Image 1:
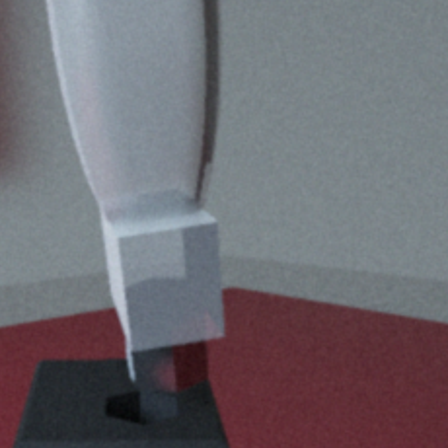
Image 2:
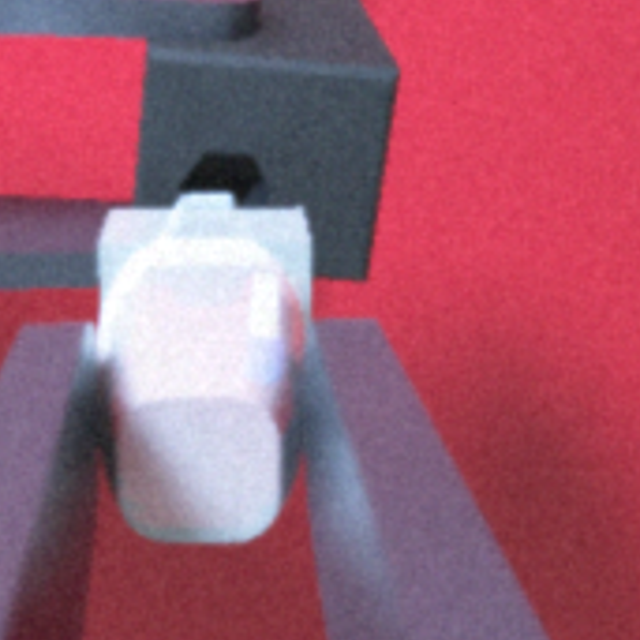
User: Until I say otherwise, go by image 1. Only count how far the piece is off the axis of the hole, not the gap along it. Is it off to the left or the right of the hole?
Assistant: right

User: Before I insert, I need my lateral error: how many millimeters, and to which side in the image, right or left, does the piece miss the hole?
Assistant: 3.5 mm, right

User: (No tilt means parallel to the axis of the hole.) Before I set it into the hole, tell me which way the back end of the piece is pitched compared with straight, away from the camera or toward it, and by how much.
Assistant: Toward the camera by 3°

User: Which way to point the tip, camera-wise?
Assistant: Toward the camera.

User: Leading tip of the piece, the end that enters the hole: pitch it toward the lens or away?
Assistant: Toward the lens

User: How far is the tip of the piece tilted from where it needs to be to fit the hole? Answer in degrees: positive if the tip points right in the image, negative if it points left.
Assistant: +7°

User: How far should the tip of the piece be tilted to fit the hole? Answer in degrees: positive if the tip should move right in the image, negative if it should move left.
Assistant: -7°

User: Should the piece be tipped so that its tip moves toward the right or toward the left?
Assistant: Its tip should move toward the left.

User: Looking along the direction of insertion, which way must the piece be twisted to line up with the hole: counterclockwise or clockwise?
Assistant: clockwise

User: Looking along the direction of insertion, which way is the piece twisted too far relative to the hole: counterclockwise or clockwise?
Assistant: counterclockwise

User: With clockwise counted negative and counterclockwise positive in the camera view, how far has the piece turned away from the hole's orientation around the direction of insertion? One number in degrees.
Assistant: +6°

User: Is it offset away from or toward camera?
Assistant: Toward
